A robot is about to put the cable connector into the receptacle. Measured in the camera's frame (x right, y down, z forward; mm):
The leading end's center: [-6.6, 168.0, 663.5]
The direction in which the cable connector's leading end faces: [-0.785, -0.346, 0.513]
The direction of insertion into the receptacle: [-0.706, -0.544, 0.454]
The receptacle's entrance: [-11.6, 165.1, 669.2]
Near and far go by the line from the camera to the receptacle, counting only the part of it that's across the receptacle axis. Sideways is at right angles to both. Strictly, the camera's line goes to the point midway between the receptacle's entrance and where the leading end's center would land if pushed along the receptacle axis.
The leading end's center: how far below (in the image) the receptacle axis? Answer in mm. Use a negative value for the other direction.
-0.2
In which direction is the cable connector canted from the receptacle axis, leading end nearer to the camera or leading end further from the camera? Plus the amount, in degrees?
7° further
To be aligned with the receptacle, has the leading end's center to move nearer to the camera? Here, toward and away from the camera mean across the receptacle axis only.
no
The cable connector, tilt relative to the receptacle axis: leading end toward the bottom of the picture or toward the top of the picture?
down
